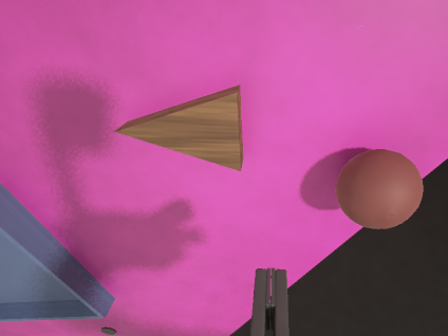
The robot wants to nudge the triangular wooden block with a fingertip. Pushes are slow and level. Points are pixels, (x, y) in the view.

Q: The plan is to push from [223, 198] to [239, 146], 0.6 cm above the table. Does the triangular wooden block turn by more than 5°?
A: Yes

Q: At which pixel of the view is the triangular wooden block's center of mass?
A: [200, 129]

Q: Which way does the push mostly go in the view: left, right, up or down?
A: up
